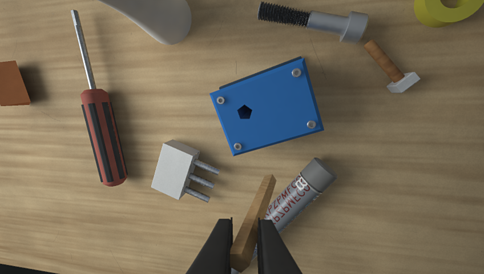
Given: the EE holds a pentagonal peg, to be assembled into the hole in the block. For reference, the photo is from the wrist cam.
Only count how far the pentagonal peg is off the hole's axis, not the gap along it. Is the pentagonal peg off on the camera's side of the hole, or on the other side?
the other side

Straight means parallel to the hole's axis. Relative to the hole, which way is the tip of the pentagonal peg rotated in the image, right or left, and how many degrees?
Right, 7 degrees

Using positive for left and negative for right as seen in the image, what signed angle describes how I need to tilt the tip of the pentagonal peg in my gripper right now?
7°

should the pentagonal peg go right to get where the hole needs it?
no

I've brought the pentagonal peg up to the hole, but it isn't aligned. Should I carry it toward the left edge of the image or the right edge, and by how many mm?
The left edge, 23.6 mm

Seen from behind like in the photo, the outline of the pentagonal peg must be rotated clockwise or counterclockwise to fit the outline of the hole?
counterclockwise

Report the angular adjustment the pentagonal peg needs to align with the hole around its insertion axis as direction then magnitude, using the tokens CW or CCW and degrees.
CCW 21

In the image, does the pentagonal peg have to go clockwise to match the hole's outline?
No.
